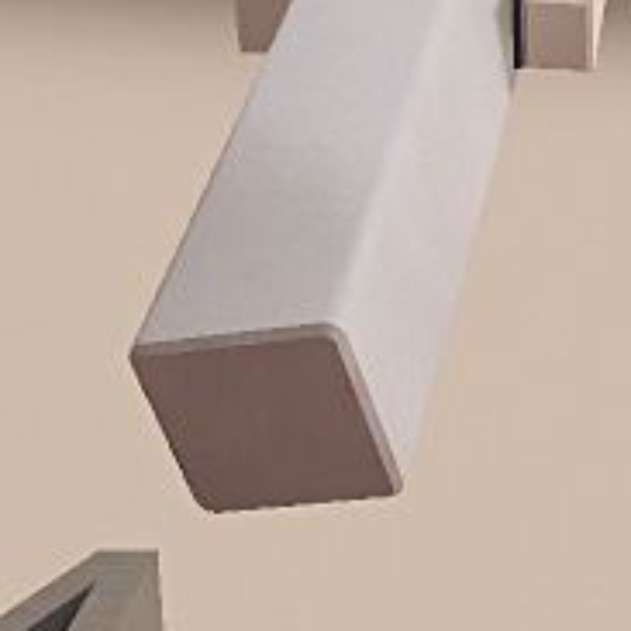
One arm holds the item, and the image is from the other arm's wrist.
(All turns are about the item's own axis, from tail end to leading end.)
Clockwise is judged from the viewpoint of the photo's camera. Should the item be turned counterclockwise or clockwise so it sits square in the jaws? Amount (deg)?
14° clockwise
